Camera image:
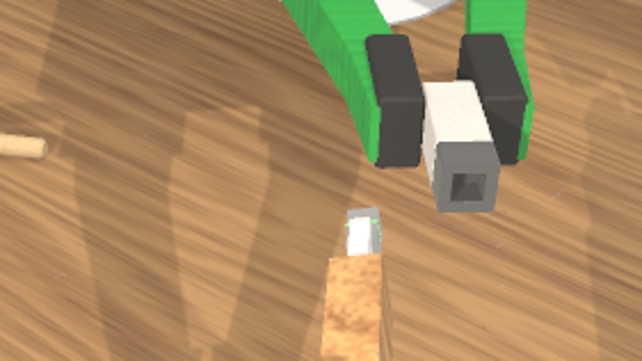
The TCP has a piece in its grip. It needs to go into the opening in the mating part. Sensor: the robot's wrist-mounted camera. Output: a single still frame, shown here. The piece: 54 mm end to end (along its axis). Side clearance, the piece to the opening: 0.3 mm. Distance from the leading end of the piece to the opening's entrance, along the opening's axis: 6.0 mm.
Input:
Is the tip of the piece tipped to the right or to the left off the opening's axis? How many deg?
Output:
8° right
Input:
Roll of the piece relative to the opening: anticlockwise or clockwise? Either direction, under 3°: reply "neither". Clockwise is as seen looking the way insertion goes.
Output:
Anticlockwise
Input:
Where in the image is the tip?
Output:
[365, 220]
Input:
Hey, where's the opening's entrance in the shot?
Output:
[468, 188]
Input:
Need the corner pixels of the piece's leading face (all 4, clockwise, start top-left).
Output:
[347, 209], [378, 206], [382, 230], [352, 233]
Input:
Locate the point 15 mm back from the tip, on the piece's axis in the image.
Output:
[361, 286]
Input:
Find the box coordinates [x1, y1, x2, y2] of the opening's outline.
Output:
[450, 173, 487, 202]
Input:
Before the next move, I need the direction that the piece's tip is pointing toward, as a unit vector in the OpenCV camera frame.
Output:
[0.05, -0.70, 0.71]
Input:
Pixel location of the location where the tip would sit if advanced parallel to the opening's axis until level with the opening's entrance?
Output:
[361, 196]
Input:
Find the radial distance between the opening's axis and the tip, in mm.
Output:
16.1
